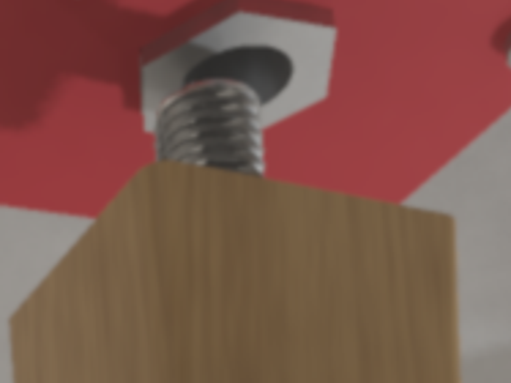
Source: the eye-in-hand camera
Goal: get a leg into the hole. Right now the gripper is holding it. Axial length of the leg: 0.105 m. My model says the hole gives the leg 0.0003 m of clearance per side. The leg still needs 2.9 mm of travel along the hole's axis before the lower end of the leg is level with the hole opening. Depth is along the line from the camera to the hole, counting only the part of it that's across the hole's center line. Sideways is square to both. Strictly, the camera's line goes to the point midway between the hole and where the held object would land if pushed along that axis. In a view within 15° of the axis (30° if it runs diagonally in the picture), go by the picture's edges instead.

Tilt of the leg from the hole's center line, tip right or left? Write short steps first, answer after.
Tip at x=206, y=110
20 mm back along its center line: x=215, y=291
If it were straight, that would be at x=229, y=289
The difference has a component of 14.1 px left
At about 11.49 px/mm, that's 14.1 / 11.49 = 1.2 mm
Its rear end leans asin(1.2 / 20) = 3° that way, so its tip points right
So: right

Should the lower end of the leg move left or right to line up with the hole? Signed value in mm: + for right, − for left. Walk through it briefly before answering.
Tip at x=206, y=110, hole at x=235, y=82
Gap along the axis ≈ 2.9 mm
Pushed straight in, it lands at x=202, y=85
Its miss has a component of 32.9 px left
Scale that way ≈ 11.07 px/mm
Offset = 32.9 / 11.07 = 3.0 mm
So: 3.0
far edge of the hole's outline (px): x=239, y=114
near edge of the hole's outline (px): x=231, y=47
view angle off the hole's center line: 53°
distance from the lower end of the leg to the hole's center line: 3.1 mm
